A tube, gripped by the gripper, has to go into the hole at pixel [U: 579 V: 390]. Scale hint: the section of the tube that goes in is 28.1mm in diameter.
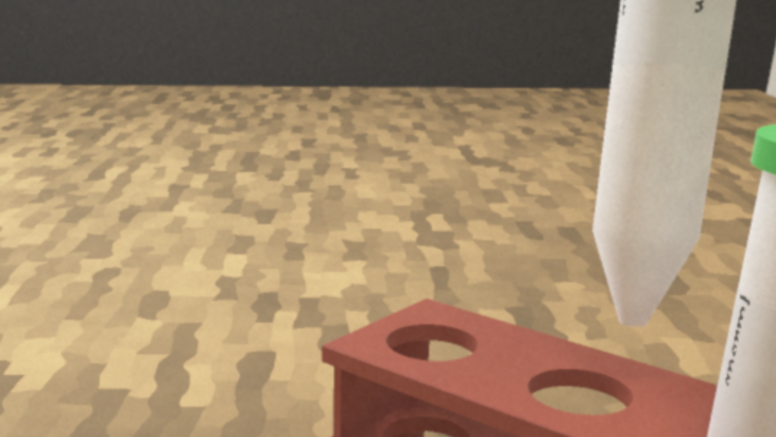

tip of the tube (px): (632, 324)
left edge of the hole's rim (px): (528, 383)
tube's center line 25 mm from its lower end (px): (644, 235)
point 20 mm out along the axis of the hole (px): (588, 324)
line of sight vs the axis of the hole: 64.4°
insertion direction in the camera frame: [-0.01, 0.90, 0.43]
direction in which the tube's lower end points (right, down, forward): [-0.05, 0.97, 0.25]
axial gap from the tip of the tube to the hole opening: 16.0 mm
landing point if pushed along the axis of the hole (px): (624, 374)
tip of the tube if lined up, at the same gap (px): (587, 338)
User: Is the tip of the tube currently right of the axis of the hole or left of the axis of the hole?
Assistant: right
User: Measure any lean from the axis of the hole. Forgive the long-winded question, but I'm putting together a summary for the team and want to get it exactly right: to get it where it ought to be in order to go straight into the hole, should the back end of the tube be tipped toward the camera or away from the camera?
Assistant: Toward
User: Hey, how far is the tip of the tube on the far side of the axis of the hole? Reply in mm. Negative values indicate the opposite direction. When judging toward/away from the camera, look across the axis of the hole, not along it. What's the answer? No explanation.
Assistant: 14.7
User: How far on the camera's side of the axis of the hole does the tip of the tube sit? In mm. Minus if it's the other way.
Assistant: -14.7
